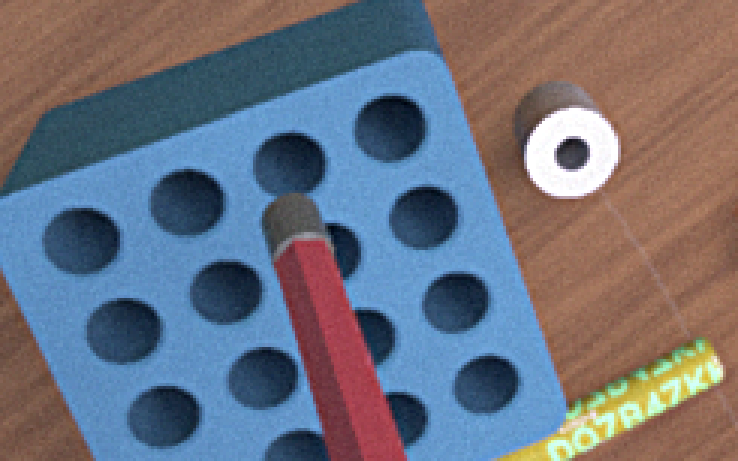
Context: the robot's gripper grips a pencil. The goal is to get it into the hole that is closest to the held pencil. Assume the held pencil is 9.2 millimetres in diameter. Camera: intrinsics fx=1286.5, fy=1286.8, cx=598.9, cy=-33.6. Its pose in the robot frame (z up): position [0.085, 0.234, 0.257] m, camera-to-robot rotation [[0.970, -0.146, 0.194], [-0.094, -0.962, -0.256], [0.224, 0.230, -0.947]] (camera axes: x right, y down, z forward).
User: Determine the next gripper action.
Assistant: Tilt the pencil's back end 10.6° left and 10.2° towards the camera, pivoting on its leading end. Then push it straight in.
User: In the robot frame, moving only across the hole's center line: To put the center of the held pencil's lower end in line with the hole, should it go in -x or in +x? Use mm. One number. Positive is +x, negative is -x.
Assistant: -0.2
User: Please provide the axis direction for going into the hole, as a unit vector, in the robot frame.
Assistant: [0.00, 0.00, -1.00]
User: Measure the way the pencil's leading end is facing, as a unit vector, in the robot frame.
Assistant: [-0.15, 0.20, -0.97]
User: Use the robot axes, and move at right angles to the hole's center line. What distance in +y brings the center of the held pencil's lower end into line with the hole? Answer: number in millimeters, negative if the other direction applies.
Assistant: -1.1
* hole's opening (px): x=289, y=167
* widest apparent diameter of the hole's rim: 74 px
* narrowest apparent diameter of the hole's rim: 67 px
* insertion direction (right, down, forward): [-0.22, -0.23, 0.95]
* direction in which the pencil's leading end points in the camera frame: [-0.38, -0.39, 0.84]
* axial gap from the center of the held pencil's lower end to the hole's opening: 22.3 mm
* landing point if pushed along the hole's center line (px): x=289, y=161
